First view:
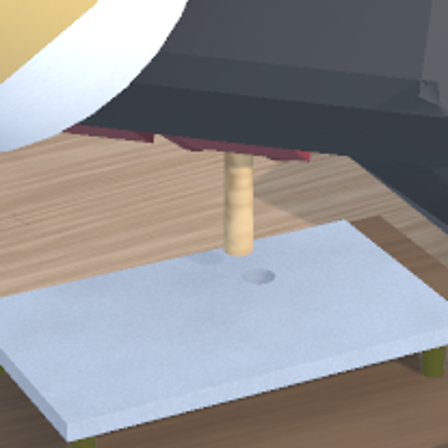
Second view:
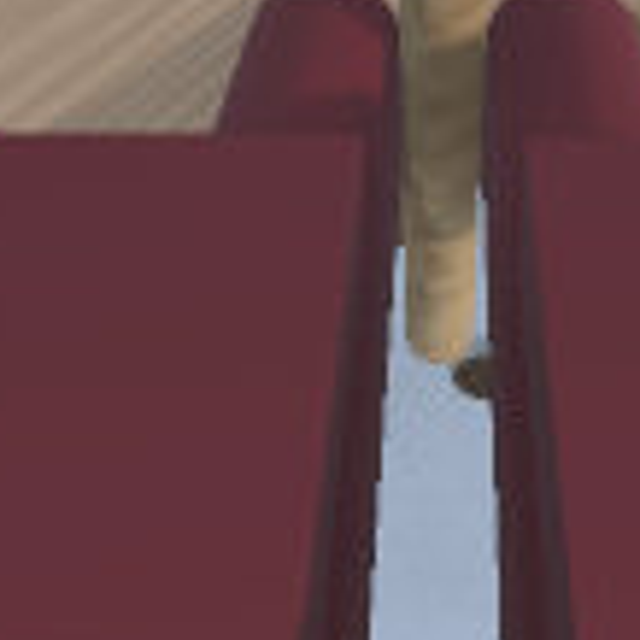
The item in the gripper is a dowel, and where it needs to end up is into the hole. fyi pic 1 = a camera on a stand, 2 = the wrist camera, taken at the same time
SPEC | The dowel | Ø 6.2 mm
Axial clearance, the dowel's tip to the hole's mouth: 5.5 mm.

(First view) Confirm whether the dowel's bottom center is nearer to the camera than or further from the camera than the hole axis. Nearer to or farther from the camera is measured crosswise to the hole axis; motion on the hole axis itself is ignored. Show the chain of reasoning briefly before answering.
The first view: bottom at (238, 249), hole at (258, 276)
The second view: bottom at (439, 334), hole at (487, 367)
Let g be the gap along the axis, d the offset away from the first view's camera, and s the offset to the right in the first view
s ≈ -4.3 mm
In the first view it looks 5.5 mm out along the axis: 0.89 g + 0.46 d = 5.5
In the second view it looks 2.7 mm out along the axis: 0.49 g + 0.83 d + 0.28 s = 2.7
Solving: g = 5.4 mm, d = 1.5 mm
Final answer: Further

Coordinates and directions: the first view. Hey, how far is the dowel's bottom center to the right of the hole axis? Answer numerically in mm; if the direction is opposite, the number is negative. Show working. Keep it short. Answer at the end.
Bottom at (238, 249), hole at (258, 276)
Gap along the axis ≈ 5.5 mm
Pushed straight in, it lands at (238, 272)
Its miss has a component of 20.5 px to the left
Scale that way ≈ 4.78 px/mm
Offset = 20.5 / 4.78 = 4.3 mm
Final answer: -4.3

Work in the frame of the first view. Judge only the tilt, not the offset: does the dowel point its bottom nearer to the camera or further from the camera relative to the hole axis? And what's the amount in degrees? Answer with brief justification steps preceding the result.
If it were straight, the dowel would be seen about 63° from end-on
It's seen about 63° from end-on
Its top leans 63 - 63 = 0°
Final answer: 0°

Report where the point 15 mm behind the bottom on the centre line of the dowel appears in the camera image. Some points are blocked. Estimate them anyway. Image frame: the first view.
(238, 184)

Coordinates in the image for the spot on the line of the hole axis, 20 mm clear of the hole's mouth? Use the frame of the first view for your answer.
(259, 189)

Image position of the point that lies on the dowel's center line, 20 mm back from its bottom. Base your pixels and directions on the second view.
(441, 212)

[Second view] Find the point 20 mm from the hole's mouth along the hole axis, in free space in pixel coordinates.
(494, 252)

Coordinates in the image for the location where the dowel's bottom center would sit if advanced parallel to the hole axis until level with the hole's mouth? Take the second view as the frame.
(439, 363)
